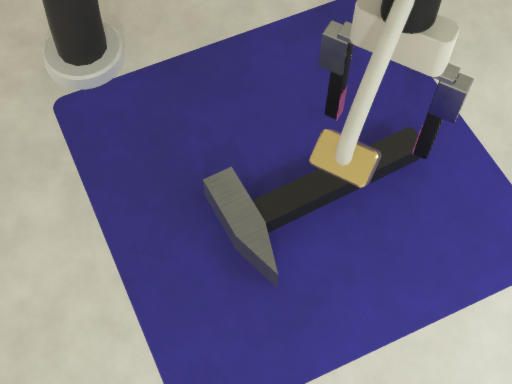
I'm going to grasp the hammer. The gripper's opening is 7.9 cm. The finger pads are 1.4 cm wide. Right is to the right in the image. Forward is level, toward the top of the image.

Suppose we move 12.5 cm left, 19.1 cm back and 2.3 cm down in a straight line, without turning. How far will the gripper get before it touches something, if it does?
All the way
